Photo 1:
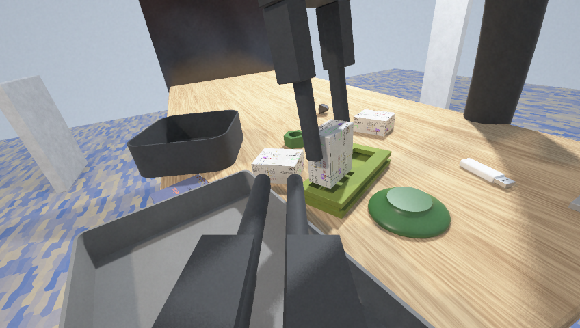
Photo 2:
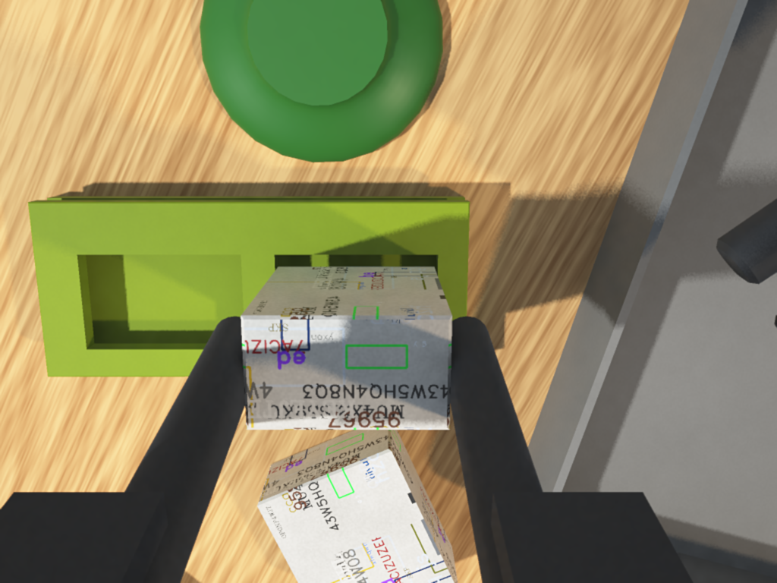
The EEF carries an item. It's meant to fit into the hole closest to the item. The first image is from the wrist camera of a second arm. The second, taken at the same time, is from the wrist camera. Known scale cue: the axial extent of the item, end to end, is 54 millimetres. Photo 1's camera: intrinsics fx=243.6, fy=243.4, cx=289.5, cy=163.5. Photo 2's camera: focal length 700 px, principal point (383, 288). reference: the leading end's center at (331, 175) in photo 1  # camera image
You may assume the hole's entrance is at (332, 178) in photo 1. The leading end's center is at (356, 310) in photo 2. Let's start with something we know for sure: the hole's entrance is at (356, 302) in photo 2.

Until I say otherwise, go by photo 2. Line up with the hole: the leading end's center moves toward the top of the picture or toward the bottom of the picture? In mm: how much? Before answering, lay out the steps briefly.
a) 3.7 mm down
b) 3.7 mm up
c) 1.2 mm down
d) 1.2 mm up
Leading end at (356, 310), hole at (356, 302)
Gap along the axis ≈ 3.7 mm
Pushed straight in, it lands at (357, 306)
Its miss has a component of 4.2 px toward the bottom of the picture
Scale that way ≈ 3.36 px/mm
Offset = 4.2 / 3.36 = 1.2 mm
So: d
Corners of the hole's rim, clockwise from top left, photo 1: (308, 185), (332, 166), (354, 172), (332, 194)
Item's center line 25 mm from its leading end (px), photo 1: (330, 154)
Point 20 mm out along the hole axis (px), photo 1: (332, 162)
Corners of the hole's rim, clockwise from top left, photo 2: (274, 254), (438, 254), (436, 349), (277, 349)
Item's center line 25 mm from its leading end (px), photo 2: (352, 335)
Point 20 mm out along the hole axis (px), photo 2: (353, 321)
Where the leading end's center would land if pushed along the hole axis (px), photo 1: (331, 178)
